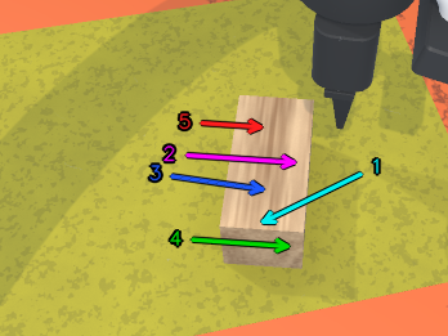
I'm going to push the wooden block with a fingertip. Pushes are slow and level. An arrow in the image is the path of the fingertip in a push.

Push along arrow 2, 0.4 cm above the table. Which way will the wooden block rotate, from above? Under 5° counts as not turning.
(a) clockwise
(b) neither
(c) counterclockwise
a

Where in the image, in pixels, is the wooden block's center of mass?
(269, 179)

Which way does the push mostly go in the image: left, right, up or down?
right
